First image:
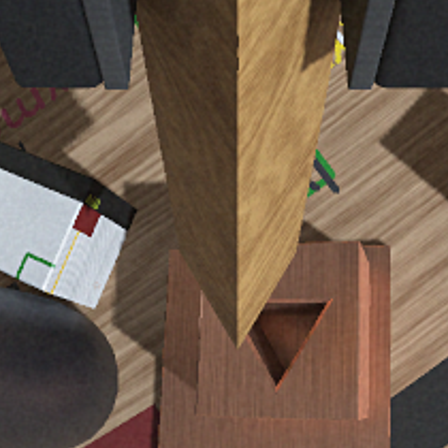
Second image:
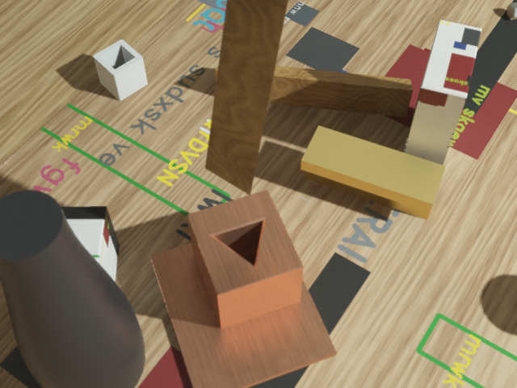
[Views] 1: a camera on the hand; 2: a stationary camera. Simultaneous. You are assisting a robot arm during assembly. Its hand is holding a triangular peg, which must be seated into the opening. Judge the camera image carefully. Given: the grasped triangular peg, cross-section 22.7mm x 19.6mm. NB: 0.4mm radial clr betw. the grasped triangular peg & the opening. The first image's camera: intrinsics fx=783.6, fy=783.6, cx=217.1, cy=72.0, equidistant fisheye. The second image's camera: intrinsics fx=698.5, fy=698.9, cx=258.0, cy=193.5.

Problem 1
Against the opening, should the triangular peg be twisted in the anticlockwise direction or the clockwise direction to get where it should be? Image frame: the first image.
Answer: clockwise
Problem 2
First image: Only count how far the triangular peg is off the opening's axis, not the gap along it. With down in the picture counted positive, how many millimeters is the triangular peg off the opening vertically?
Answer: -5 mm
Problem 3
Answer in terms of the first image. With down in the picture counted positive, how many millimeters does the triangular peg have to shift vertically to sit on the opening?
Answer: 5 mm
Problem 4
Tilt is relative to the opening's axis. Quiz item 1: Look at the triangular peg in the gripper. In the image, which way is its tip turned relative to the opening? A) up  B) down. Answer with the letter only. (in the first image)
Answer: B
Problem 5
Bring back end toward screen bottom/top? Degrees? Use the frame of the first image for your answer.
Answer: Toward screen bottom, 8°
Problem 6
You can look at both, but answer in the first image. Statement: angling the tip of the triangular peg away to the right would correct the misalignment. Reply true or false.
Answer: true
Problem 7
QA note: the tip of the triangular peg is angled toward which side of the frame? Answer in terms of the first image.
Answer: Left
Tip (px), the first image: x=237, y=284
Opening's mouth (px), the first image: x=277, y=330
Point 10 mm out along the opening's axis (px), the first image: x=269, y=326
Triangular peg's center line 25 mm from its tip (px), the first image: x=238, y=238
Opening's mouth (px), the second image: x=243, y=239
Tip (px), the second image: x=237, y=174
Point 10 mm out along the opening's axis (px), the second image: x=243, y=227
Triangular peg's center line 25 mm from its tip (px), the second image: x=245, y=124
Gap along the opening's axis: 43 mm
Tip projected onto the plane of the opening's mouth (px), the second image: x=240, y=230
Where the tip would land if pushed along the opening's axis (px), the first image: x=278, y=310
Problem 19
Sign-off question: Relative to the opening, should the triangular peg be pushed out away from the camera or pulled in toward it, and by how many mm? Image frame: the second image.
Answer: In toward the camera, 5 mm
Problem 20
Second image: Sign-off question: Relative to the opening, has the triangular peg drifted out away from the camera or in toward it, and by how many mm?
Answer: Out away from the camera, 5 mm
